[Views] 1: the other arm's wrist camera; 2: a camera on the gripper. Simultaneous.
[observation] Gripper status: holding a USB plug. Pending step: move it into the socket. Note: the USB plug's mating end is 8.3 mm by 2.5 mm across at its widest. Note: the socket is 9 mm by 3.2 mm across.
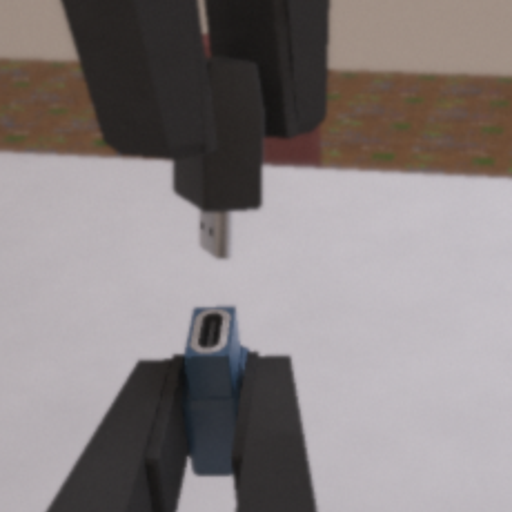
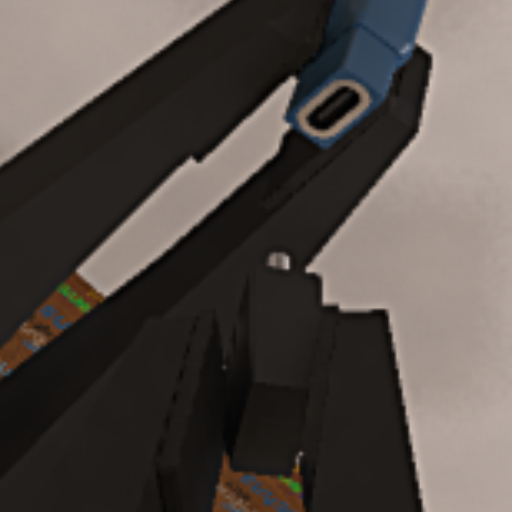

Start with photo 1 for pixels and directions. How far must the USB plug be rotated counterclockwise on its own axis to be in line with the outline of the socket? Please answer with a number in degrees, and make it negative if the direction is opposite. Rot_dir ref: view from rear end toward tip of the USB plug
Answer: -25
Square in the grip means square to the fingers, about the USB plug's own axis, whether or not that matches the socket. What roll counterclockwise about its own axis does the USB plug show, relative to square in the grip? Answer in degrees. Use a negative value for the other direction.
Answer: -18
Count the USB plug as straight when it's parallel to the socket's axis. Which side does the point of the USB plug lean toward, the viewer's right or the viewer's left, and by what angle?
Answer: The viewer's left, 7°
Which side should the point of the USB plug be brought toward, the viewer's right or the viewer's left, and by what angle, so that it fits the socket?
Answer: The viewer's right, 7°
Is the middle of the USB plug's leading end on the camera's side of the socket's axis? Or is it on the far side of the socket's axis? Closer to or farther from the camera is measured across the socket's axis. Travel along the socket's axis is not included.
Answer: Camera's side
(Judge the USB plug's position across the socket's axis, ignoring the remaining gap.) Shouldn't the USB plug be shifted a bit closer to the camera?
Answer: No
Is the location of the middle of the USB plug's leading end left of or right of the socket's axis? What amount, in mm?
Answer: Right, 2.1 mm
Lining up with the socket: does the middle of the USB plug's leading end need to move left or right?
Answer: Left
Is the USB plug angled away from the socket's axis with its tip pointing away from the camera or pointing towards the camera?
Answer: Towards
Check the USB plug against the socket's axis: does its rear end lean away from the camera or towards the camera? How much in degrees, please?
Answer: Away, 18 deg
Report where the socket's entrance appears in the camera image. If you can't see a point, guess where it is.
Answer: (210, 330)
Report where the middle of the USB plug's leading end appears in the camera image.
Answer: (215, 252)
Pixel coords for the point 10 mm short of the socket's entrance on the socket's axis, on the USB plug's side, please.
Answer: (203, 276)
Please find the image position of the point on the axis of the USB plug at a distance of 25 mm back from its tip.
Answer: (216, 63)
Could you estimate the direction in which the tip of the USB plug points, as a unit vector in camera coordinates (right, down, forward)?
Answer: [-0.05, 0.97, 0.25]
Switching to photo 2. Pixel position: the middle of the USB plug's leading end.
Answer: (273, 280)
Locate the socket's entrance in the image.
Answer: (333, 108)
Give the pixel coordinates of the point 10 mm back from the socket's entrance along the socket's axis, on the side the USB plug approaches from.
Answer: (314, 166)
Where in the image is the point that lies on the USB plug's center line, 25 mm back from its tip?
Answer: (272, 428)
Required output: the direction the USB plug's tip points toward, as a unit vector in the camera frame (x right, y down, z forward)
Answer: [-0.13, -0.53, 0.84]
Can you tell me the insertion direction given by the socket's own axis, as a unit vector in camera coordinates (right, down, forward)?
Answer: [0.14, -0.68, 0.72]
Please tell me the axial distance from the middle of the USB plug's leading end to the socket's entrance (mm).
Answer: 19.9 mm
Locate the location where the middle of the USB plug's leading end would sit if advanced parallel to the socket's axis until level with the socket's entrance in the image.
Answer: (313, 162)
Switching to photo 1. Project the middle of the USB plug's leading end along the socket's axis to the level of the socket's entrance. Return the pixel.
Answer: (229, 368)
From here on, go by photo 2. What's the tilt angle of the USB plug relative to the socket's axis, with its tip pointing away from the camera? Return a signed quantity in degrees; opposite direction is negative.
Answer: 16
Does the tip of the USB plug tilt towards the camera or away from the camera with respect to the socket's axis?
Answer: Away
